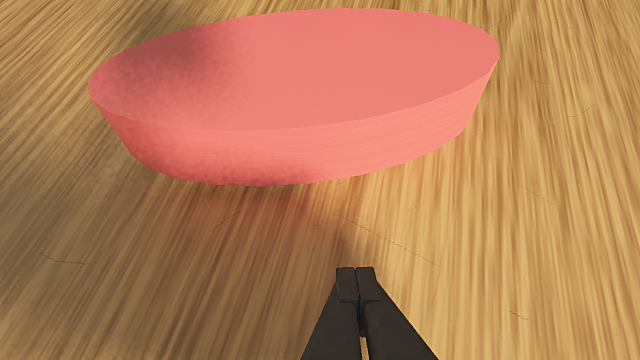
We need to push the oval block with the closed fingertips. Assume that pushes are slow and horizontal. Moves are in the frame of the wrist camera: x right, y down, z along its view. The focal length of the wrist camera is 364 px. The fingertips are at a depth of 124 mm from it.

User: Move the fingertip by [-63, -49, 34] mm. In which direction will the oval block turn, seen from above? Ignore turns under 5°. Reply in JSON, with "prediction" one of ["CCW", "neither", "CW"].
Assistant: {"prediction": "CW"}
